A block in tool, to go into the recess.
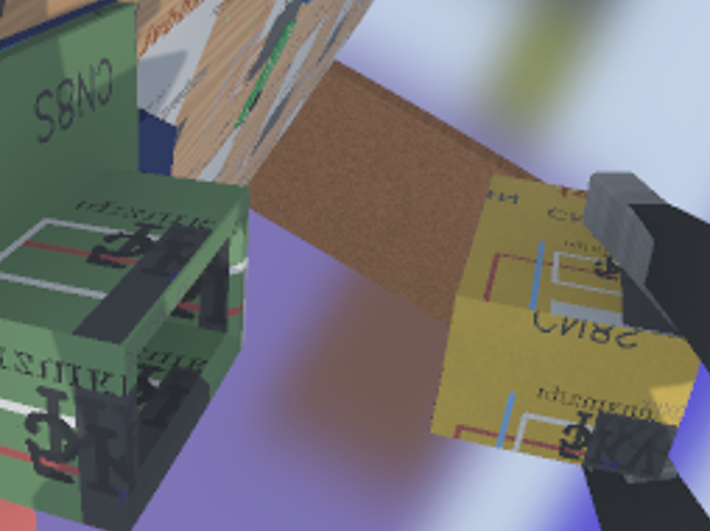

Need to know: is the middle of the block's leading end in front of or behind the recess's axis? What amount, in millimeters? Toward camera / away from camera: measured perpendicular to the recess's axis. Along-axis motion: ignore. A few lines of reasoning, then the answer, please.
Leading end at [467, 289], recess at [197, 345]
Gap along the axis ≈ 45.0 mm
Pushed straight in, it lands at [205, 250]
Its miss has a component of 8.8 px toward the viewer
Scale that way ≈ 1.6 px/mm
Offset = 8.8 / 1.6 = 5.5 mm
So: in front, 5.5 mm
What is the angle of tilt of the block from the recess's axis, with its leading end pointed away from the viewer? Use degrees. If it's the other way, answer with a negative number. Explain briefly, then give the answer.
Leading end at [467, 289]
30 mm back along its center line: [644, 323]
If it were straight, that would be at [643, 314]
The difference has a component of 2.1 px toward the viewer
At about 1.28 px/mm, that's 2.1 / 1.28 = 1.6 mm
Its rear end leans asin(1.6 / 30) = 3° that way, so its leading end points away from the viewer
So: 3
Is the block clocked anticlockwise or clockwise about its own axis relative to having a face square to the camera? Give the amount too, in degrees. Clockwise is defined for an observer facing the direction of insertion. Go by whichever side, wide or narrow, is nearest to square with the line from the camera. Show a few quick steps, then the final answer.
Across its leading end, its midline runs from [455, 349] to [477, 225]
Square to the camera, that would run from [452, 358] to [480, 220]
So it's rolled about 27° anticlockwise
So: anticlockwise, 27°
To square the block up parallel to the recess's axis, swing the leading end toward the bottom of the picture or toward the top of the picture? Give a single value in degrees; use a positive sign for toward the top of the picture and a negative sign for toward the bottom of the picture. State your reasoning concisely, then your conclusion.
Leading end at [467, 289]
30 mm back along its center line: [644, 323]
If it were straight, that would be at [643, 314]
The difference has a component of 9.8 px toward the bottom of the picture
At about 6.31 px/mm, that's 9.8 / 6.31 = 1.6 mm
Its rear end leans asin(1.6 / 30) = 3° that way, so its leading end points toward the top of the picture
So: -3
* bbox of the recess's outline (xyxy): [142, 230, 240, 482]
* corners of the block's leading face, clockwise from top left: [493, 174], [474, 285], [429, 432], [455, 295]
